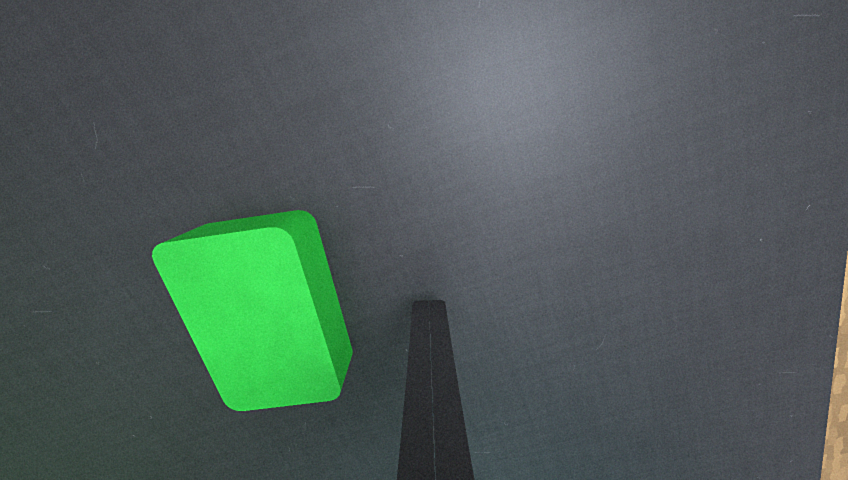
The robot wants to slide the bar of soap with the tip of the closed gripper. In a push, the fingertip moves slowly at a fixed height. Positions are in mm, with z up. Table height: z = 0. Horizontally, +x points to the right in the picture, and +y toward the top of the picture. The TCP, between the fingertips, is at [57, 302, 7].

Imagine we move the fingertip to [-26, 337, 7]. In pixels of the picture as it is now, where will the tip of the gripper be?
[220, 226]

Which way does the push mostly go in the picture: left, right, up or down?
left

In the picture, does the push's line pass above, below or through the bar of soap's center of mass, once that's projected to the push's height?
Above it

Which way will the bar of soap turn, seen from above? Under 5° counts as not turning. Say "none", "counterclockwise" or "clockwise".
counterclockwise

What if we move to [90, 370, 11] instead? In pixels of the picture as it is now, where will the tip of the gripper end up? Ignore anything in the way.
[522, 139]

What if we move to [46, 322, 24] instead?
[401, 279]

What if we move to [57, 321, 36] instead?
[430, 299]

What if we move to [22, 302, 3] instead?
[351, 299]
